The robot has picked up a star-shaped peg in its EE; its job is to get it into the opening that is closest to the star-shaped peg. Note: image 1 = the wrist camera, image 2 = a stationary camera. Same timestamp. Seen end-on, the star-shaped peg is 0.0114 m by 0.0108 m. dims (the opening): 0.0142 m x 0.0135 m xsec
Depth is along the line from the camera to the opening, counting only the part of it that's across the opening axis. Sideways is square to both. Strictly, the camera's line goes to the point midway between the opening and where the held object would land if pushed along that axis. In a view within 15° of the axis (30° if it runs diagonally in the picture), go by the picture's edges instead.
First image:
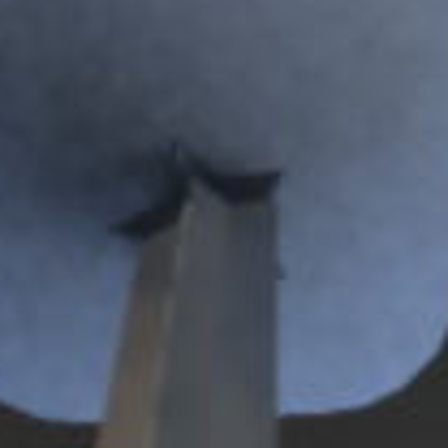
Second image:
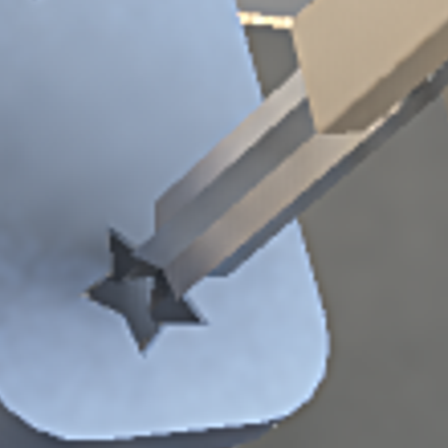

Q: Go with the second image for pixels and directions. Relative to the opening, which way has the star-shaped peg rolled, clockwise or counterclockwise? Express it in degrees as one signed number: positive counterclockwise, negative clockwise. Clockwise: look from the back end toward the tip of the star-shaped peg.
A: -1
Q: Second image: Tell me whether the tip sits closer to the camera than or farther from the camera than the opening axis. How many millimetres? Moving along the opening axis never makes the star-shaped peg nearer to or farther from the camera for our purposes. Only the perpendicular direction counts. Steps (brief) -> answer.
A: The second image: tip at (180, 249), opening at (146, 289)
The first image: tip at (216, 243), opening at (207, 227)
Let g be the gap along the axis, d the offset away from the second image's camera, and s the offset downward in the second image
s ≈ -0.7 mm
In the second image it looks 5.6 mm out along the axis: 0.59 g + 0.81 d = 5.6
In the first image it looks 0.6 mm across the axis (right is positive): 0.9 d + 0.44 s = 0.6
Solving: g = 8.1 mm, d = 1.0 mm
=> farther, 1.0 mm
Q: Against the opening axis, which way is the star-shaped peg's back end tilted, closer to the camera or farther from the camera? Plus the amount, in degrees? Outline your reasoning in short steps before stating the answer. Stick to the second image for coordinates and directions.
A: Tip at (180, 249)
30 mm back along its center line: (295, 148)
If it were straight, that would be at (311, 133)
The difference has a component of 20.8 px closer to the camera
At about 7.61 px/mm, that's 20.8 / 7.61 = 2.7 mm
Its back end leans asin(2.7 / 30) = 5° that way, so its tip points farther from the camera
=> closer, 5°
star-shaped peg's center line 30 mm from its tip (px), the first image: (199, 411)
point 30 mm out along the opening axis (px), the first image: (223, 358)
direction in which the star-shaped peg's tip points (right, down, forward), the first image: [0.00, -0.18, 0.98]
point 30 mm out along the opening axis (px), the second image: (273, 176)
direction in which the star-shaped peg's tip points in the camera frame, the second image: [-0.52, 0.41, 0.75]
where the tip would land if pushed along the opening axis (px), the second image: (147, 279)
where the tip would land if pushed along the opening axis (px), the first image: (212, 213)
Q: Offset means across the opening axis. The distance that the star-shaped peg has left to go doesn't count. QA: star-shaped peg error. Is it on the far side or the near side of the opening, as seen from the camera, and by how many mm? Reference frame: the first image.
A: Near side, 1.1 mm
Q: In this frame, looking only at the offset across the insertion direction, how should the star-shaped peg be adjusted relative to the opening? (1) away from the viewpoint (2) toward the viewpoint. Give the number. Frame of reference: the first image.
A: 1
